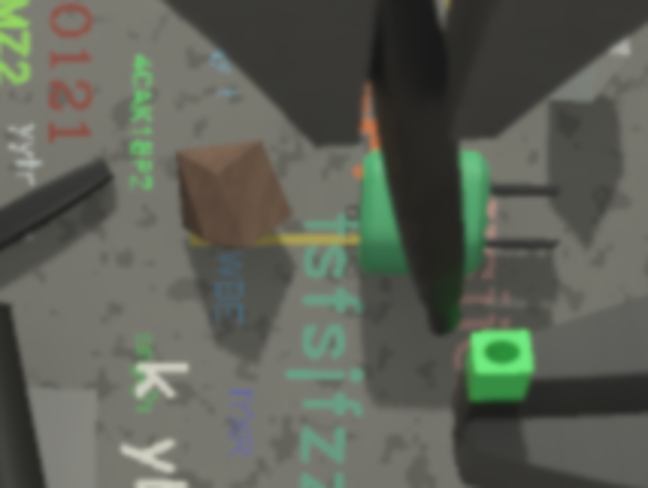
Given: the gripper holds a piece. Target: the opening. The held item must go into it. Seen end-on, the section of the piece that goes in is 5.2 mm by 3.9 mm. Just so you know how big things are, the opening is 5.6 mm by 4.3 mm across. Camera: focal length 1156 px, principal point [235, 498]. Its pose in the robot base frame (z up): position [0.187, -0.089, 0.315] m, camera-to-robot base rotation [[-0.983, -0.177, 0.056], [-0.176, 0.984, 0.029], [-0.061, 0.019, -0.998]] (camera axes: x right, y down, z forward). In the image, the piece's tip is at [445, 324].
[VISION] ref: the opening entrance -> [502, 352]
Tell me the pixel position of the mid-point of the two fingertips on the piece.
[401, 86]
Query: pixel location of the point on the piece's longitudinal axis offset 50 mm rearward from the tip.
[408, 75]
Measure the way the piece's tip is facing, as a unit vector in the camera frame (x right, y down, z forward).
[0.24, 0.41, 0.88]
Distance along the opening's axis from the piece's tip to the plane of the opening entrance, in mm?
3.8 mm
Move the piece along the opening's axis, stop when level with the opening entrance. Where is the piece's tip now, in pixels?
[442, 338]
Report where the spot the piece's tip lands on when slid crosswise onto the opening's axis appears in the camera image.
[505, 338]
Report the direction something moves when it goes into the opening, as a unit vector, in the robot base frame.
[-0.09, 0.42, -0.90]
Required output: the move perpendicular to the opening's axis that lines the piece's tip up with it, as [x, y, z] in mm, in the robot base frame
[-8.8, 0.7, 1.2]
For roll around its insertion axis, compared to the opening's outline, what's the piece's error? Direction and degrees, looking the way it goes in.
Counterclockwise 28°
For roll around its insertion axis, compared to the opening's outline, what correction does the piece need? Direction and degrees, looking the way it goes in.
Clockwise 28°
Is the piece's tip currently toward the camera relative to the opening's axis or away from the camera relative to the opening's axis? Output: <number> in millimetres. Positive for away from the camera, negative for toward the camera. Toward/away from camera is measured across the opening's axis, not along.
0.5
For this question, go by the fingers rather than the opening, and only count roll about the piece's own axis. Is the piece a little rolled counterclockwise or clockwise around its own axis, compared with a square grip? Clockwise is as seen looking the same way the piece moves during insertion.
counterclockwise
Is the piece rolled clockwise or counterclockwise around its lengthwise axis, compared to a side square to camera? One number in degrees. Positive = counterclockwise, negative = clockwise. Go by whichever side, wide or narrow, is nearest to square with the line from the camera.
26
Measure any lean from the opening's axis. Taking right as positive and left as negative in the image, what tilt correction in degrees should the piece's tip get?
-10°
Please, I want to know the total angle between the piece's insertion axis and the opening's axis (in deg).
10°
